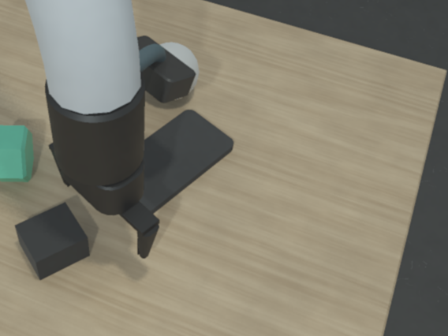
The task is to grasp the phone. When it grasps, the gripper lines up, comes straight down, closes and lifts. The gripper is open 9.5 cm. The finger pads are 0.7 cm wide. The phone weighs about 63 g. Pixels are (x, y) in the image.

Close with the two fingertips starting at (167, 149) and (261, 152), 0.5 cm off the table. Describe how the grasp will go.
A finger hits the phone on the way in.
